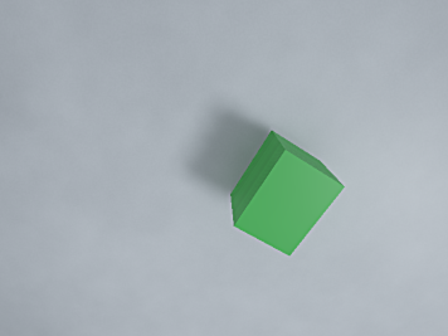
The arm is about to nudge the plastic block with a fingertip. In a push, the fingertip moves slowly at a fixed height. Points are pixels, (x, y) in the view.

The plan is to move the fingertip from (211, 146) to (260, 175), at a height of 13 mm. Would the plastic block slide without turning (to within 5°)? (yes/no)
yes

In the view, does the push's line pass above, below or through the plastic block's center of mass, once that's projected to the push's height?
Through it

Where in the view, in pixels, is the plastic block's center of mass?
(280, 191)
